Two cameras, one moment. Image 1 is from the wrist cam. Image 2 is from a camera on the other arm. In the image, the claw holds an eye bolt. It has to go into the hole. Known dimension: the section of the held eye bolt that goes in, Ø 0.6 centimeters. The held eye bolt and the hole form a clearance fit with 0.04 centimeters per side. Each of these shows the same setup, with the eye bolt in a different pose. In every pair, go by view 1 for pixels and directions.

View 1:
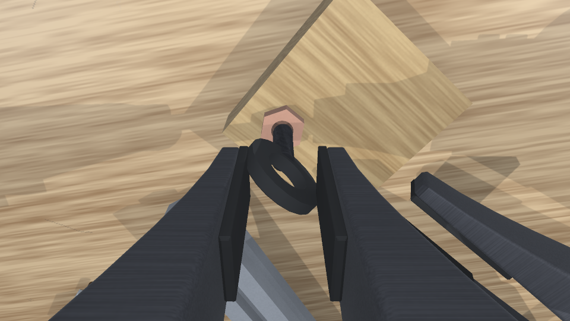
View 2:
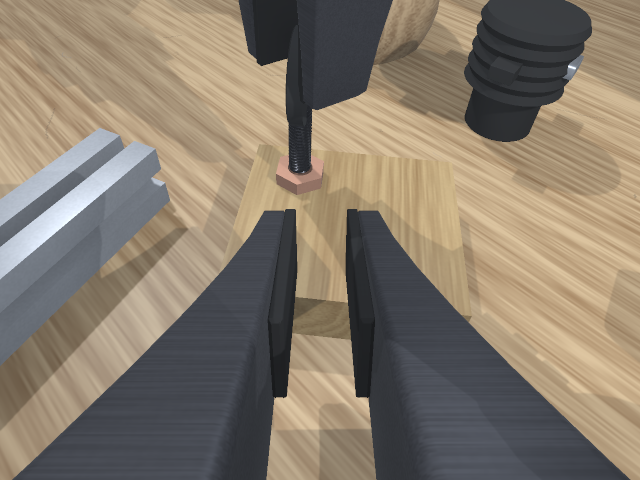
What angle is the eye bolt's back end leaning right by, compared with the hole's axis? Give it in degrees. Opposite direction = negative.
0.1

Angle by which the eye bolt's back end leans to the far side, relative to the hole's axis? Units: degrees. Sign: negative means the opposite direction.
-0.1

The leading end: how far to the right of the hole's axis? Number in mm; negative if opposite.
0

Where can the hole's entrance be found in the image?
[282, 131]

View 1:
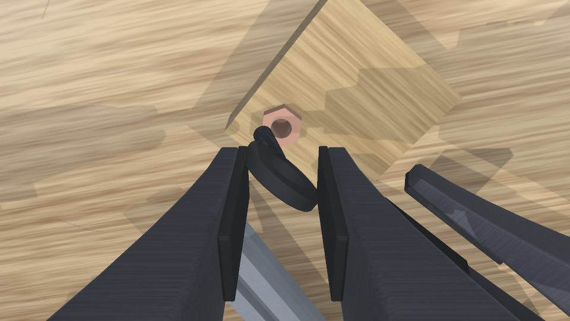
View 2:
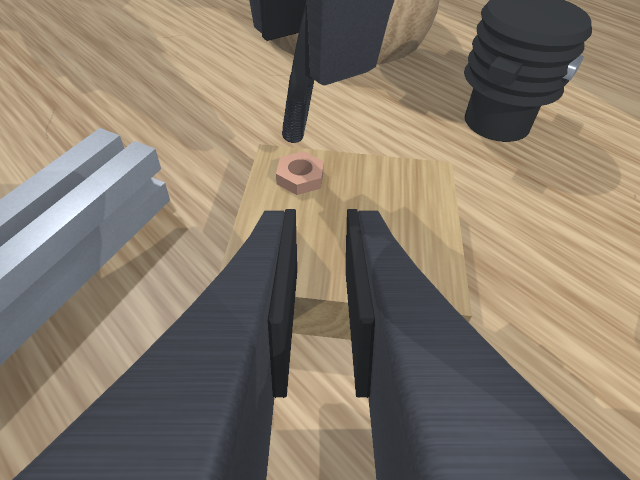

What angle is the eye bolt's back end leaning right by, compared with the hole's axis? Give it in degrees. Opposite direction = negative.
12.5

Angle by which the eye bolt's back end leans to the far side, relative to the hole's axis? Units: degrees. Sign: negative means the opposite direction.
-1.8

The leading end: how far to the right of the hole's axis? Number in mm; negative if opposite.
-6

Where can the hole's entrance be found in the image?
[281, 128]

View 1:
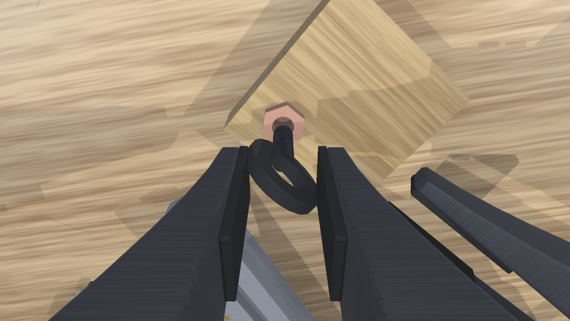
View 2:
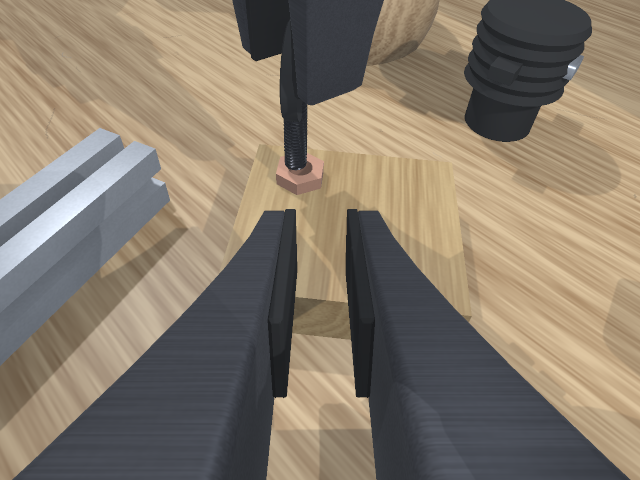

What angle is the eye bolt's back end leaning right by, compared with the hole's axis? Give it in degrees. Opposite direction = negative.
0.0

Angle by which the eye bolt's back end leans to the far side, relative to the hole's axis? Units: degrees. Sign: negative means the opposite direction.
0.0

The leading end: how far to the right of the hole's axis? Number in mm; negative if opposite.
0

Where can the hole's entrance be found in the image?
[283, 127]
